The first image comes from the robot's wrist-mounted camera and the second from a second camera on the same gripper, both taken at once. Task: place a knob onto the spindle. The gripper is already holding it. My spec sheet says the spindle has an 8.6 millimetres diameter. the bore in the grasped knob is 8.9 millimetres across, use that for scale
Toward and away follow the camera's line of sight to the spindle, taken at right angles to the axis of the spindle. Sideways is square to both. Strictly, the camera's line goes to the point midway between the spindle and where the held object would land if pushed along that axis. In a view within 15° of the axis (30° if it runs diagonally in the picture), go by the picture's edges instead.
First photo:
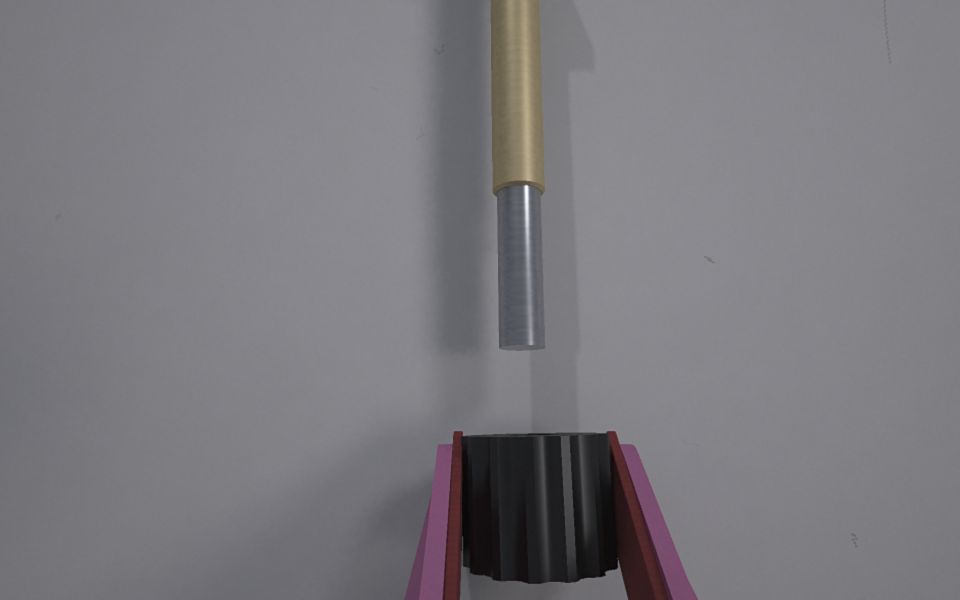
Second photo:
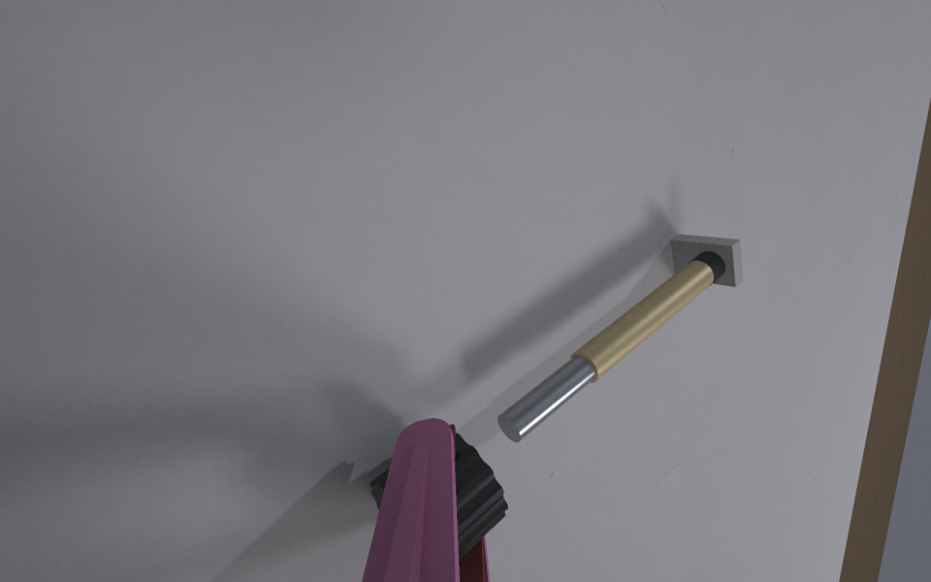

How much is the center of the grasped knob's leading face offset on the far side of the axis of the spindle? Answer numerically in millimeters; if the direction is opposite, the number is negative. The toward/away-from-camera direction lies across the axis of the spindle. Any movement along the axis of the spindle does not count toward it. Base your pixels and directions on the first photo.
-1.6
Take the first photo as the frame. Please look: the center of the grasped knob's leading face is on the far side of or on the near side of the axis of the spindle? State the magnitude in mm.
near side, 1.6 mm
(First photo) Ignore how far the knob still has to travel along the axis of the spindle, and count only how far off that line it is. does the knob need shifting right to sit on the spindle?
no
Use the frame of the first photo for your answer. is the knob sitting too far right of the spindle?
yes
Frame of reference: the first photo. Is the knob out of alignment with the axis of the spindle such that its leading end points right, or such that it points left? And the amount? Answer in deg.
left, 1°
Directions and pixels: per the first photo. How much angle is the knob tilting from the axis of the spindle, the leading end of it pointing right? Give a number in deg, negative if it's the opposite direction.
-1
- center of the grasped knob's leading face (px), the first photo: [534, 434]
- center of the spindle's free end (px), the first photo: [522, 347]
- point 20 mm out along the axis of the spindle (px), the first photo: [524, 459]
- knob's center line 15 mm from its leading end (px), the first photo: [538, 524]
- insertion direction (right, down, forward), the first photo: [-0.01, -0.98, 0.21]
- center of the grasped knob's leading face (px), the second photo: [470, 472]
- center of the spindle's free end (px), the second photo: [508, 428]
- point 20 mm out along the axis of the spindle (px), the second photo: [451, 475]
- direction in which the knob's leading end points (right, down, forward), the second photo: [0.74, -0.46, 0.49]
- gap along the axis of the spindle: 15.6 mm
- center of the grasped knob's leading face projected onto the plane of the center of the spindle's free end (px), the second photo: [514, 436]
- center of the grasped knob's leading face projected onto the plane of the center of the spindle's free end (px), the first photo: [532, 346]
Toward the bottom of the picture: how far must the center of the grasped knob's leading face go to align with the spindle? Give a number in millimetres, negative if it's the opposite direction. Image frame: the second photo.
-2.4
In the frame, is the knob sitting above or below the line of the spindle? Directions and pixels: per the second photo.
Below
